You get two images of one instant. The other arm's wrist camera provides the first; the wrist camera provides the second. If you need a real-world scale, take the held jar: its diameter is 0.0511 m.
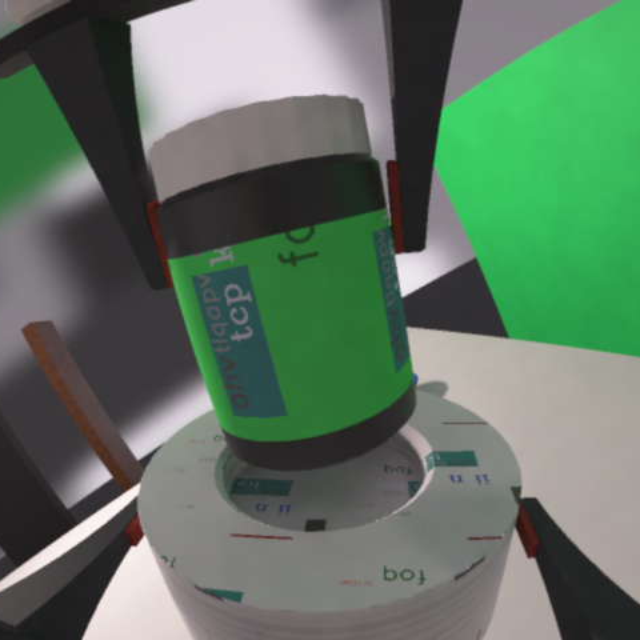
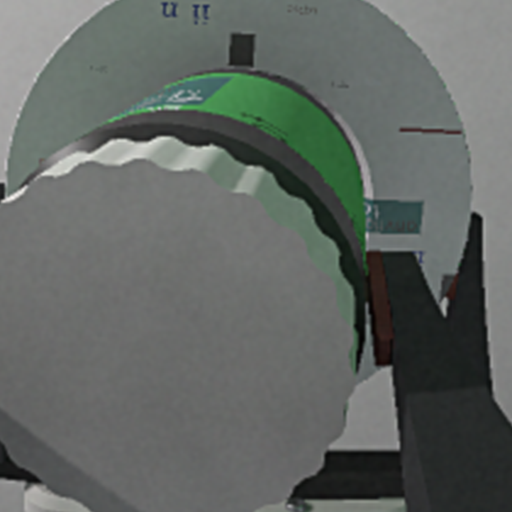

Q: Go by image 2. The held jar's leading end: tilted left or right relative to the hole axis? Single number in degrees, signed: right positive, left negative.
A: +9

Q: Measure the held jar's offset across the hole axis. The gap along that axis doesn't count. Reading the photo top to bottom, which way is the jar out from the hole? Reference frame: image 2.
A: Toward the top

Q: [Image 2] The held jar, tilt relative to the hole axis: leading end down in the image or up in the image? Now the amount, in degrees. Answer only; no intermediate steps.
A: up, 1°
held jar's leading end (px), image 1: [321, 417]
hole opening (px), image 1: [323, 457]
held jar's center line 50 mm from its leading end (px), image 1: [276, 227]
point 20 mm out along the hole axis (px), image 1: [318, 388]
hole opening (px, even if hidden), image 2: [235, 206]
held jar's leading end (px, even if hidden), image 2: [235, 195]
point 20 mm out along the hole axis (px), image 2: [237, 234]
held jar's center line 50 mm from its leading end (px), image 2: [184, 287]
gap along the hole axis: 9.2 mm
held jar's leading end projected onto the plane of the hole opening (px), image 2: [234, 184]
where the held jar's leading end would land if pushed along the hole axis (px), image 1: [323, 447]

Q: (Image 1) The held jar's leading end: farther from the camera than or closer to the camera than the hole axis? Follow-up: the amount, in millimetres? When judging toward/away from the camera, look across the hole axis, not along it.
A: farther, 4.9 mm

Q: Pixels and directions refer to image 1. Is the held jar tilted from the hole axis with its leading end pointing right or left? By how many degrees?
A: right, 9°

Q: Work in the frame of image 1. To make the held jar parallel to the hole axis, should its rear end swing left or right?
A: right
